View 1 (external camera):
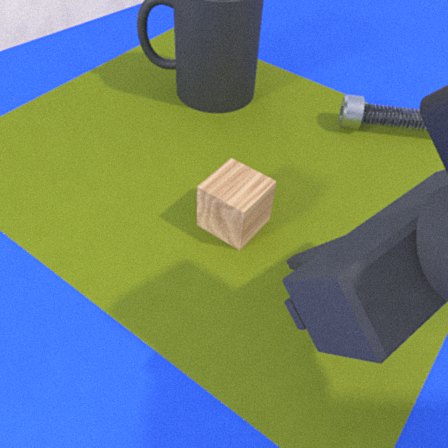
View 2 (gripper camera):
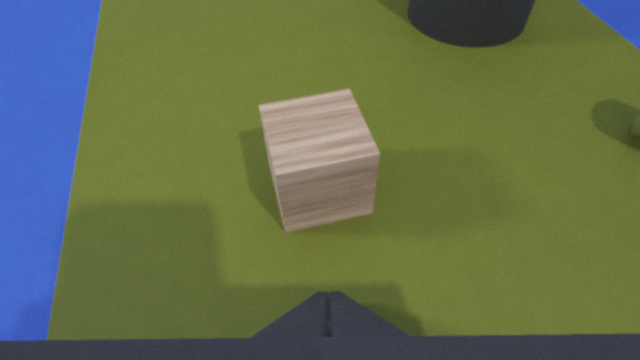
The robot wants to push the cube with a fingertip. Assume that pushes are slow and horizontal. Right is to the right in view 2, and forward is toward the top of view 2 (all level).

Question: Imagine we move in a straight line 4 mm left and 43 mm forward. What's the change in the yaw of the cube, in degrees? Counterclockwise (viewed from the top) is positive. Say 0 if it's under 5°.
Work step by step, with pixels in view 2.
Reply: The push goes from (329, 299) to (319, 206).
In view 2, it goes mostly up.
The center of mass is at (317, 161). Projected to the push's height, it's at (318, 180).
The push's line passes through the center of mass.
Pushing up, through the center of mass, slides it with almost no turn.
Answer: 0

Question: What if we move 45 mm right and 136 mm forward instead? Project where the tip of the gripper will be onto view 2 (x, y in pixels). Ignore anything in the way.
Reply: (403, 73)
